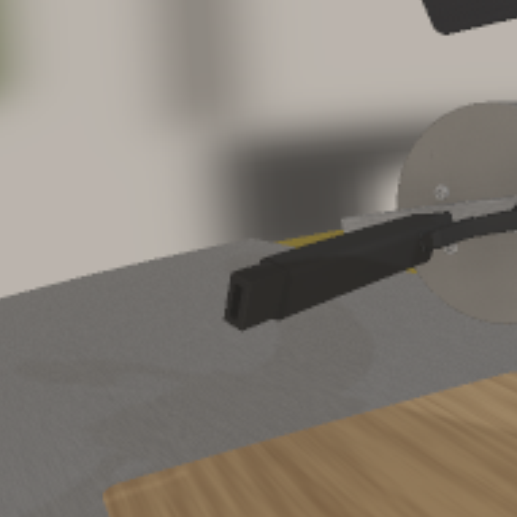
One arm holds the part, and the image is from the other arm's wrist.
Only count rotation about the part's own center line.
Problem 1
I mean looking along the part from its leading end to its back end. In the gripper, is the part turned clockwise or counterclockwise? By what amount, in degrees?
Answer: clockwise, 30°
